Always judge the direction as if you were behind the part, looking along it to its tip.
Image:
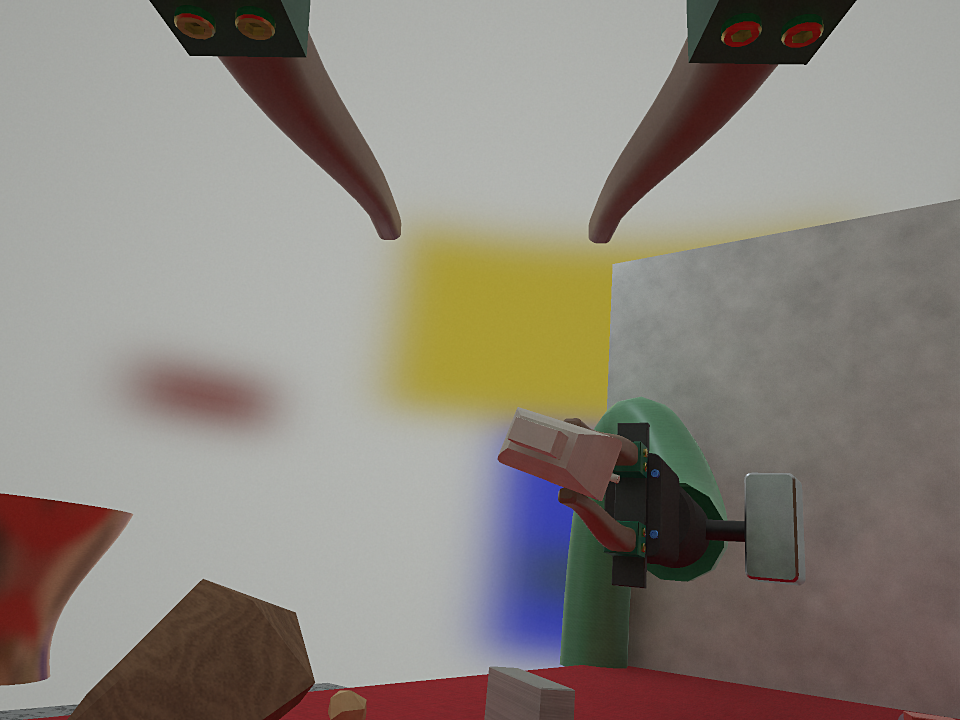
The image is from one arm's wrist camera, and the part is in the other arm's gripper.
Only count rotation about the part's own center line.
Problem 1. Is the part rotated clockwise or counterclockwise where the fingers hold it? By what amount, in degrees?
counterclockwise, 18 degrees
